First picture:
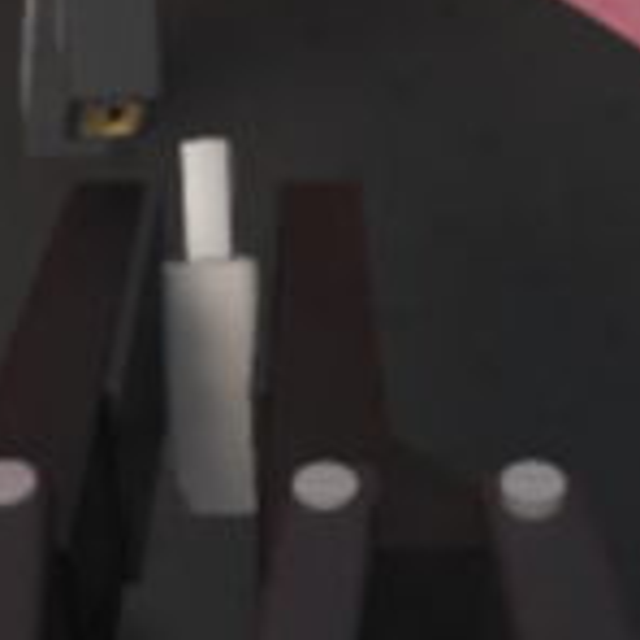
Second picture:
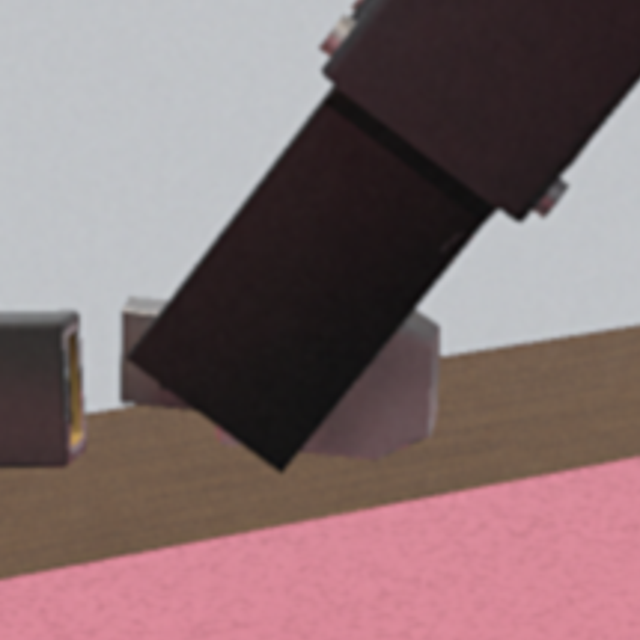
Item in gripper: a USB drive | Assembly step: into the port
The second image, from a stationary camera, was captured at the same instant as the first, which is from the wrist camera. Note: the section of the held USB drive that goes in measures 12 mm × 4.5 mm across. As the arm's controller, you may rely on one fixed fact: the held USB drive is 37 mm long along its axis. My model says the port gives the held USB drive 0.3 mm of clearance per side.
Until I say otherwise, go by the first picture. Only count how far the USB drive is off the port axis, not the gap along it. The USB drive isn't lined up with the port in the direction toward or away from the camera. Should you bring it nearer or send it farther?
Farther
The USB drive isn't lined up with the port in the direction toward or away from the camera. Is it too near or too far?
Too near
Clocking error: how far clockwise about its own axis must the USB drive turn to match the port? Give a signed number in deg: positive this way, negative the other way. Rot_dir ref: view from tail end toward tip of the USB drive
12
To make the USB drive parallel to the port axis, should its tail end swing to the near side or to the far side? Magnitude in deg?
Near side, 7°
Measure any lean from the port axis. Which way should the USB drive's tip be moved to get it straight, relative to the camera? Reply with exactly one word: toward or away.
away
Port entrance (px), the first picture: [110, 120]
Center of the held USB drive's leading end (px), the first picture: [208, 145]
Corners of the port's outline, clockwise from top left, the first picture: [88, 106], [139, 104], [130, 133], [82, 134]
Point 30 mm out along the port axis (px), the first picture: [126, 412]
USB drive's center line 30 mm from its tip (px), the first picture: [223, 441]
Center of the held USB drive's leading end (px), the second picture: [123, 349]
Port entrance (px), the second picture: [74, 388]
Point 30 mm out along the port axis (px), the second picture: [334, 385]
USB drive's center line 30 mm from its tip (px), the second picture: [377, 375]
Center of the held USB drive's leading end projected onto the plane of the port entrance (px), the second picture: [93, 350]
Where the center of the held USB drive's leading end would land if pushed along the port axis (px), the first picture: [206, 111]
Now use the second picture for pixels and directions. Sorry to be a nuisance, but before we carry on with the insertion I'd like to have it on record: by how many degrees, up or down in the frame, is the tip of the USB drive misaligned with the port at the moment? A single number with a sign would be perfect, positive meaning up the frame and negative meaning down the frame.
+6°
